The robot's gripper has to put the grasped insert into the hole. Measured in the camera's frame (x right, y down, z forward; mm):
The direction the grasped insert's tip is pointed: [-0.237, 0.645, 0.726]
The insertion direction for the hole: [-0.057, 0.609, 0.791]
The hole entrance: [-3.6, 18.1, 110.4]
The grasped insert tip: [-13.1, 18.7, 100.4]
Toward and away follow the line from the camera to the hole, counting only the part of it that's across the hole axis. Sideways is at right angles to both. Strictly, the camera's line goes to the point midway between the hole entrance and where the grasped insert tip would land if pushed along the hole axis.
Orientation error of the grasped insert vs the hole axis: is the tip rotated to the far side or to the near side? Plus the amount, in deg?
3.3 degrees to the near side

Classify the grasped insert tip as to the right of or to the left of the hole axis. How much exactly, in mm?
10.4 mm left

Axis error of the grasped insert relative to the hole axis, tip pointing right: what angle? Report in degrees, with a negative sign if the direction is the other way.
-10.7

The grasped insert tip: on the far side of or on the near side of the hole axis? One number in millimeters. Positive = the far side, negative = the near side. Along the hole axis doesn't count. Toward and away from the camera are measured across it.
-5.9
